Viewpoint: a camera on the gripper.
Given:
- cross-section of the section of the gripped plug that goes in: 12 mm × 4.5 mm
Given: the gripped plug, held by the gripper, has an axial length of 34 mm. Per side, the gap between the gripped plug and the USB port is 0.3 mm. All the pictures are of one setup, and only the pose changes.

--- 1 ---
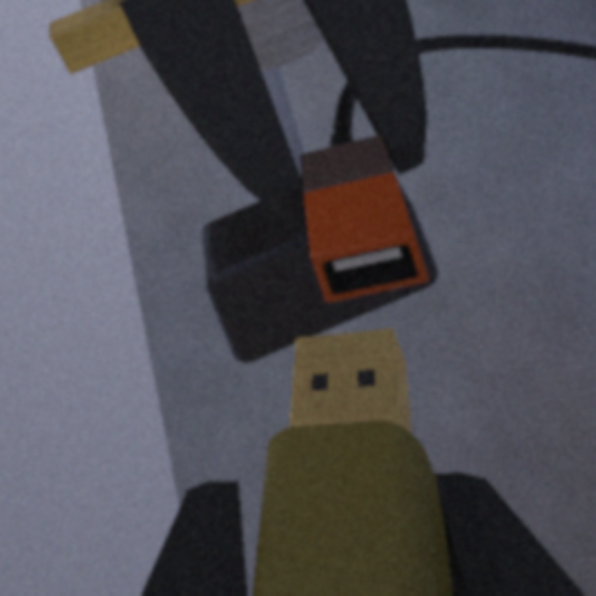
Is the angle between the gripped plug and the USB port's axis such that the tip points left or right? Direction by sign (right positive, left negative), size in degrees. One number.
8

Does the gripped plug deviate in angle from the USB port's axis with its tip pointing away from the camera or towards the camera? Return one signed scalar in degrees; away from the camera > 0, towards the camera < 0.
-3

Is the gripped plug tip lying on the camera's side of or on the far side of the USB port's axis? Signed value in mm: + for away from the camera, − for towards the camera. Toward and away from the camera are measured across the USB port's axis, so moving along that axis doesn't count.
-3

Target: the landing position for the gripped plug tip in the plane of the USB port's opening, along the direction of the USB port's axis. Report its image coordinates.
(334, 252)

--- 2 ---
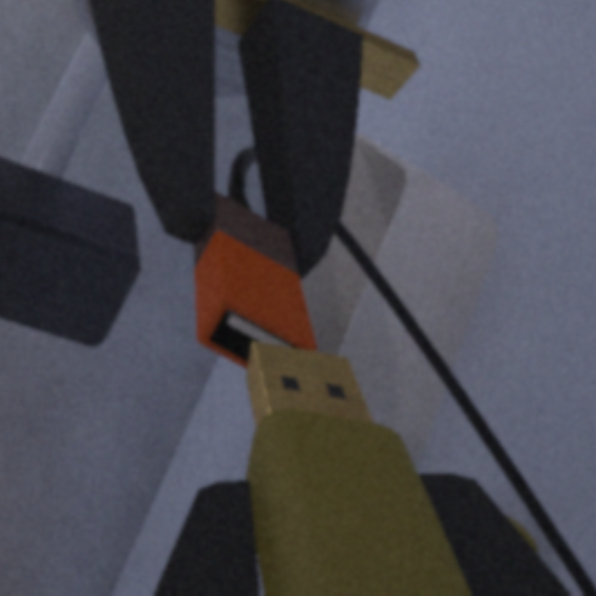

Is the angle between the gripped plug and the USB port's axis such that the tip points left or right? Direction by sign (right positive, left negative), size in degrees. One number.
-4

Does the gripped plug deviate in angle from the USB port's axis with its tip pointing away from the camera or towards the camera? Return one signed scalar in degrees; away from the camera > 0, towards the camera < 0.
4

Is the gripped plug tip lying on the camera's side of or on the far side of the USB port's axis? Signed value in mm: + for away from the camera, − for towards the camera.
-5

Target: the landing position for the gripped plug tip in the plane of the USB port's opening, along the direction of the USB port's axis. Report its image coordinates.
(283, 301)

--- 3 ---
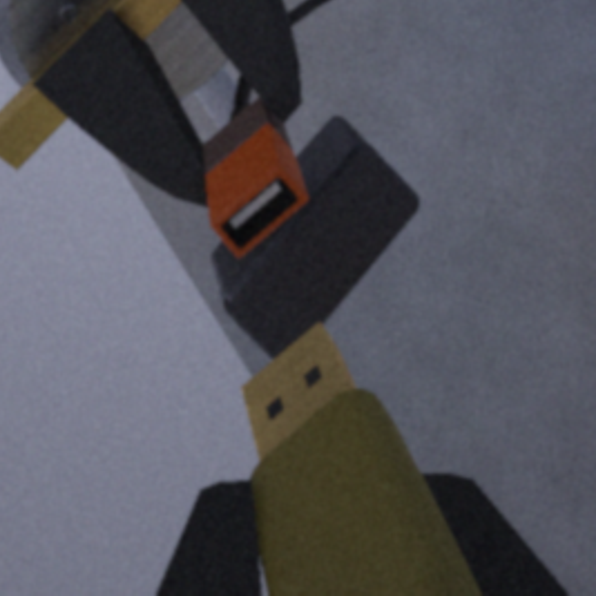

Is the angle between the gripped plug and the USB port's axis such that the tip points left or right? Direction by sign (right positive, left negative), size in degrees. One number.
-7

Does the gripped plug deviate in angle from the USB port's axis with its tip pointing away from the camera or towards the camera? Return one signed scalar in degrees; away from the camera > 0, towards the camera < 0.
4

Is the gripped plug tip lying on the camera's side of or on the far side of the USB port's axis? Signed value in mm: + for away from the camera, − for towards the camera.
2

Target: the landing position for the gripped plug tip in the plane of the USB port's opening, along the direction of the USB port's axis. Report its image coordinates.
(261, 223)

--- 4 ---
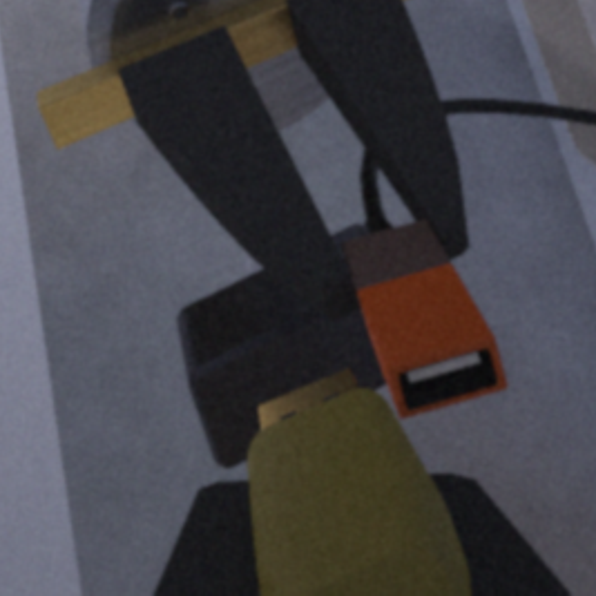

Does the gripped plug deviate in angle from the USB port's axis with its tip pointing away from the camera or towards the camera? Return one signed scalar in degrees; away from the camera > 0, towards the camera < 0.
24

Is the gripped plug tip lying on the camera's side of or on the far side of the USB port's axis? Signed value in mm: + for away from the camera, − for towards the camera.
-10

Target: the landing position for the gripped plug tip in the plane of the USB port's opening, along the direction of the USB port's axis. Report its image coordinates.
(299, 355)

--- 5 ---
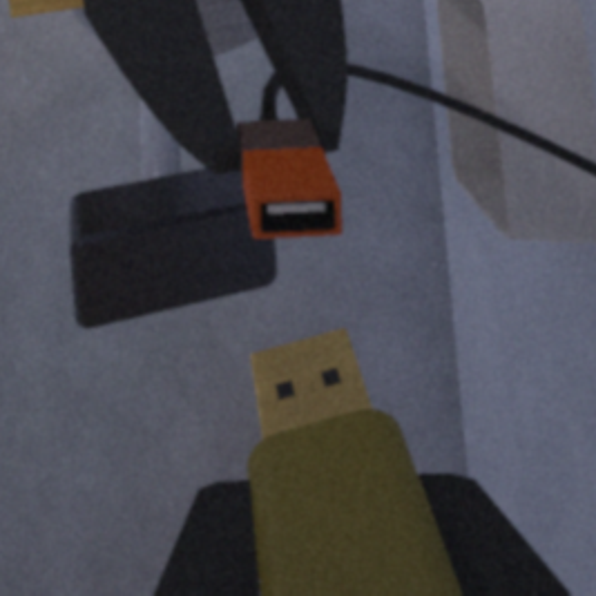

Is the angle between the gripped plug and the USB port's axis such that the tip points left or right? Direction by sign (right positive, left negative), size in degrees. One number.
0

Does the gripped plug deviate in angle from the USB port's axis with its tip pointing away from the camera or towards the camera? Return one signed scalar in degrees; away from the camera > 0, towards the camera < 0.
0

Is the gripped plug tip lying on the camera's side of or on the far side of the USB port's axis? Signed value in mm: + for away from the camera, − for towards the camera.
-5

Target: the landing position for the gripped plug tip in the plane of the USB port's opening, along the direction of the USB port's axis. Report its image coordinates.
(263, 196)

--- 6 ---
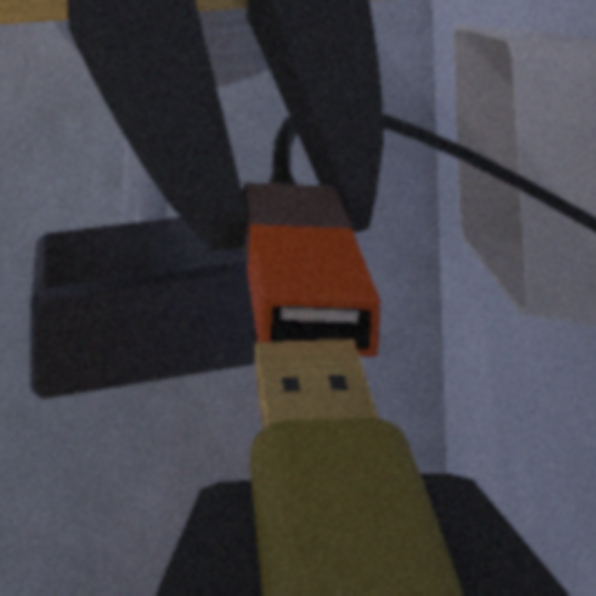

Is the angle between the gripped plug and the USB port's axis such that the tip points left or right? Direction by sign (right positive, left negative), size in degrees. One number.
0

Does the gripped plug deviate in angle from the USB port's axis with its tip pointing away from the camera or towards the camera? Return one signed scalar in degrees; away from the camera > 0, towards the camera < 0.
0

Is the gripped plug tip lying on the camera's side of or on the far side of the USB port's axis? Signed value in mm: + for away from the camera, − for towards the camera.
0

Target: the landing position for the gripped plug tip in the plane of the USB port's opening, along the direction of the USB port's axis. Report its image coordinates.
(299, 336)
